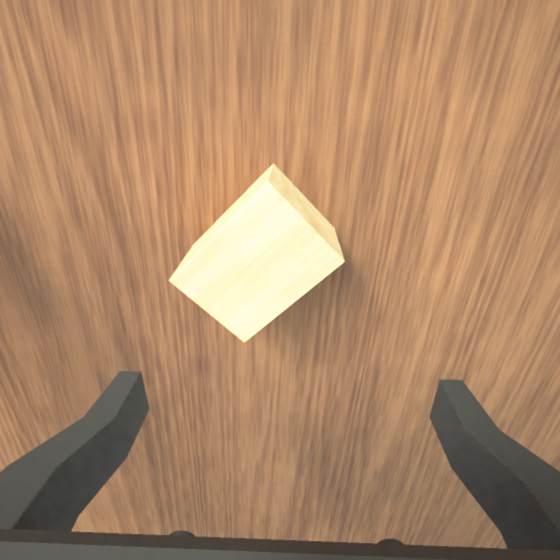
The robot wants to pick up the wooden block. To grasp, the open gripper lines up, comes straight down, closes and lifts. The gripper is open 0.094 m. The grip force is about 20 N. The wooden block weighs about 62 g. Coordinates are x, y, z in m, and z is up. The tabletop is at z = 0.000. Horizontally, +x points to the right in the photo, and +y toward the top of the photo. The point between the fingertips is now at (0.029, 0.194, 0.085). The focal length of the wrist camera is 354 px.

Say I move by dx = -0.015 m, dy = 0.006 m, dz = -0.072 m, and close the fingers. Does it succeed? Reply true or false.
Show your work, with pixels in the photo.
Open fingertips: (167, 276) and (354, 280)
Their height above the table: 0.013 m
Way in: clear.
The fingers overlap it by 0.028 m from their tips.
They meet a corner or a slope.
That's too steep for friction to hold.
Answer: false
